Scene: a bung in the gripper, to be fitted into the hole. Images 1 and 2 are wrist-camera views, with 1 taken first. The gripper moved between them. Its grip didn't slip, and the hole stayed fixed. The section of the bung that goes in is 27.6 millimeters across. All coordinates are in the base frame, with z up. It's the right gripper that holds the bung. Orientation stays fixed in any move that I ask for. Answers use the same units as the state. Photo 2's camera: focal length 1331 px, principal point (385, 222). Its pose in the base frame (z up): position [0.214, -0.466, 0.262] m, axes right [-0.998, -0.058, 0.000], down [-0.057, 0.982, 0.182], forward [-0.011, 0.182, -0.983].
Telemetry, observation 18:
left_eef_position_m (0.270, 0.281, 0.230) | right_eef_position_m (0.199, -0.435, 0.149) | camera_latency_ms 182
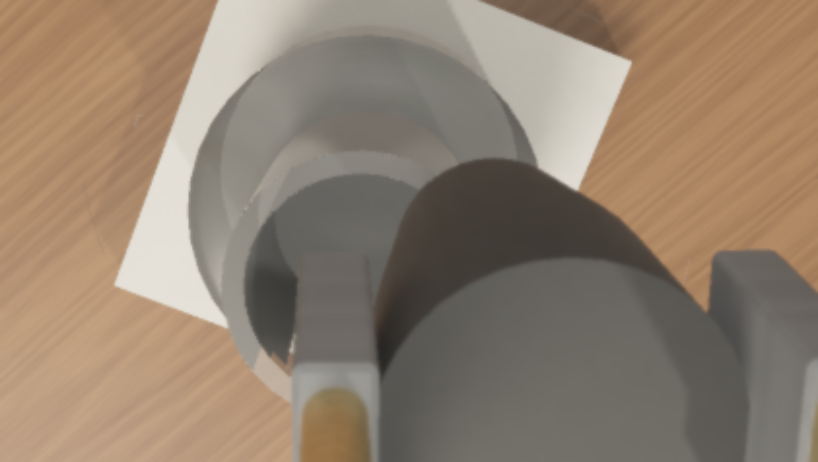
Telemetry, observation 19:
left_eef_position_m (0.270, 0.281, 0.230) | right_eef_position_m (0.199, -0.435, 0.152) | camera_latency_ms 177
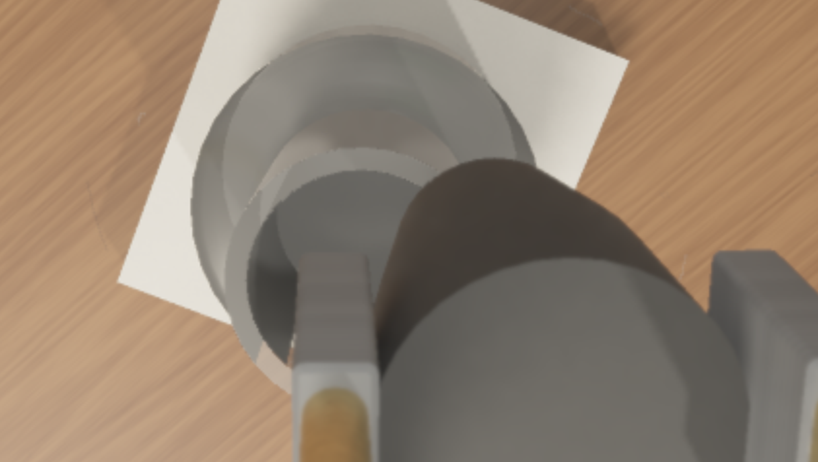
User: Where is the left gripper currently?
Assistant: (0.270, 0.281, 0.230)
